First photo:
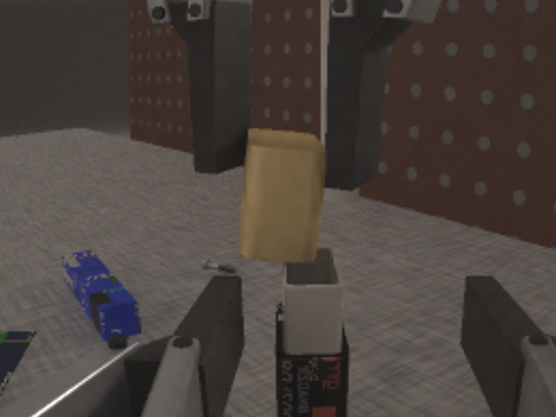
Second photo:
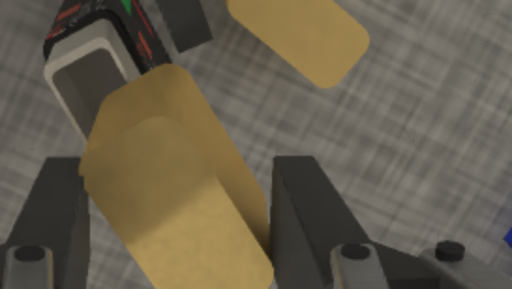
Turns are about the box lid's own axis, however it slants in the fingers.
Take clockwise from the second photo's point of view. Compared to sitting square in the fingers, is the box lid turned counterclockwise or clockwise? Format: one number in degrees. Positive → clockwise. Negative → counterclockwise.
-32

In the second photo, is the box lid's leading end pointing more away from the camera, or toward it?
Away

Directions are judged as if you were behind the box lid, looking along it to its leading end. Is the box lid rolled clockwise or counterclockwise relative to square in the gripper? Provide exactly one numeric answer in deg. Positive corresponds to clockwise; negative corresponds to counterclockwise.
-32
